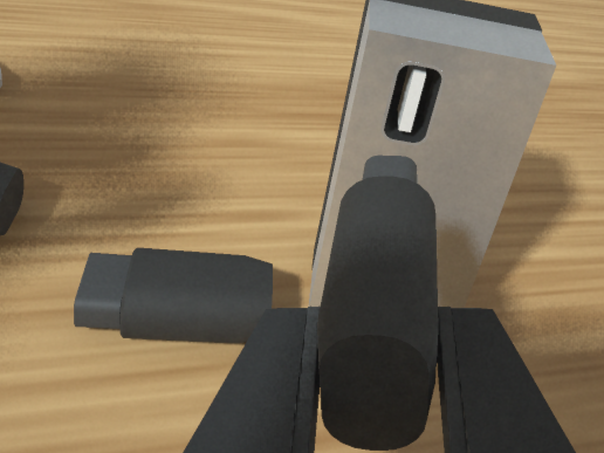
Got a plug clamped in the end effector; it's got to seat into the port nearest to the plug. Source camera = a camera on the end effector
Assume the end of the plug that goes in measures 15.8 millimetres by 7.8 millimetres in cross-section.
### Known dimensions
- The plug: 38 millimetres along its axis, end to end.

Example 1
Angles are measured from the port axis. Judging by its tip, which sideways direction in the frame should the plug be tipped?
Left

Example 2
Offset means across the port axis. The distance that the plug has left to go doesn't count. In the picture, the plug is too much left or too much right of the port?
Too much left

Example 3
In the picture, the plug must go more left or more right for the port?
More right

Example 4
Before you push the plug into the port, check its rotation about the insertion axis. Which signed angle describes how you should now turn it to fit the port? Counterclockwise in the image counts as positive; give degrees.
-11.7°

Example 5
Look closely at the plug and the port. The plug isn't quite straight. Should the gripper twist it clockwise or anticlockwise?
clockwise

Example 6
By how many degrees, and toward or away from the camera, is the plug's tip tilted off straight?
5.3 degrees, away from the camera.

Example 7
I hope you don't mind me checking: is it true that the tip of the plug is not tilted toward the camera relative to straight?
Yes

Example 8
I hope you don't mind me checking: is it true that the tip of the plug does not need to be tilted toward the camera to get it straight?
No
